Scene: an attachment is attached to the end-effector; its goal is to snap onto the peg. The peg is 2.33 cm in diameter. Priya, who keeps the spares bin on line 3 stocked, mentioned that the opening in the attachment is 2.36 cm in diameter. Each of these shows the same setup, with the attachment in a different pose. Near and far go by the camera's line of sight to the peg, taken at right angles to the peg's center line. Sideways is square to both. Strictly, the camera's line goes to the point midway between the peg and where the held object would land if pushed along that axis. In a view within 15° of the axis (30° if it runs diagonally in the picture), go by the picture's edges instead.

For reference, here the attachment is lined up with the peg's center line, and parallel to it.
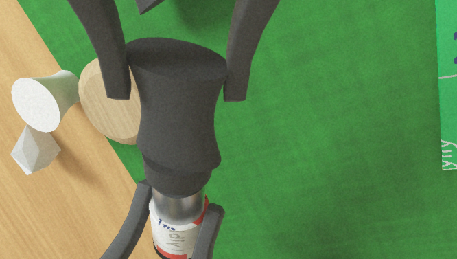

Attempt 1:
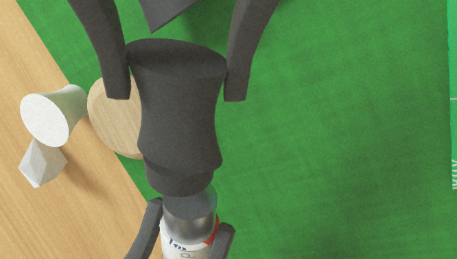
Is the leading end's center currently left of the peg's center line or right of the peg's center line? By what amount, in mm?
4 mm left
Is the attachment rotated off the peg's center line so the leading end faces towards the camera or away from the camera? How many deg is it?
2 deg towards
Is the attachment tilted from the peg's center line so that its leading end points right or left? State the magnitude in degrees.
1 deg right

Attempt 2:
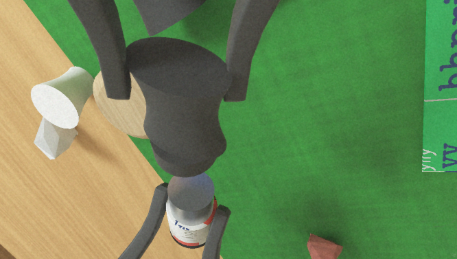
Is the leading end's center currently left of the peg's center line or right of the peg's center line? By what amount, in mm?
1 mm left
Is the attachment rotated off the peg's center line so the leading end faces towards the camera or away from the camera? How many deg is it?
3 deg away
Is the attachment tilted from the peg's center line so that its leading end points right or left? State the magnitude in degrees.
2 deg right

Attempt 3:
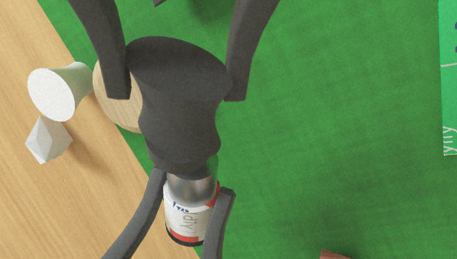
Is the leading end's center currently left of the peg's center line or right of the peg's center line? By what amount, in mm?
6 mm left
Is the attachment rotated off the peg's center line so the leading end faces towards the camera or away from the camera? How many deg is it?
18 deg away
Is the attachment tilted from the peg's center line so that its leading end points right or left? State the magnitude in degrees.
0 deg

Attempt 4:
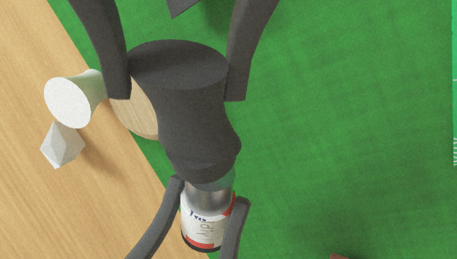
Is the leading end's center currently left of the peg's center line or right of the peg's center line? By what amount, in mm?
3 mm left
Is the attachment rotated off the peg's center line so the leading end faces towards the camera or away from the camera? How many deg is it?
9 deg away
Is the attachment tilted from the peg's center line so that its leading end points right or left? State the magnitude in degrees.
11 deg right

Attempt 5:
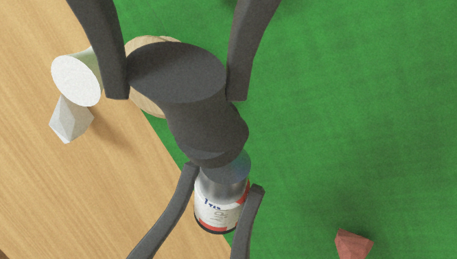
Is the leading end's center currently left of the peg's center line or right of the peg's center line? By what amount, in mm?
6 mm left
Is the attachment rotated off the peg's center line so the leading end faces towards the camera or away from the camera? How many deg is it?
15 deg away
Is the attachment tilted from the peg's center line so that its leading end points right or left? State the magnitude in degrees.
16 deg right

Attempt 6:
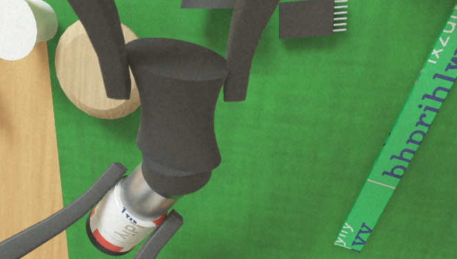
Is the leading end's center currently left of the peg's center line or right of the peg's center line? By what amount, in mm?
2 mm right
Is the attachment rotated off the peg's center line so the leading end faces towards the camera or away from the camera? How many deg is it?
19 deg away
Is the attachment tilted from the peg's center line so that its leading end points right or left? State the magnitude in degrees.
29 deg right
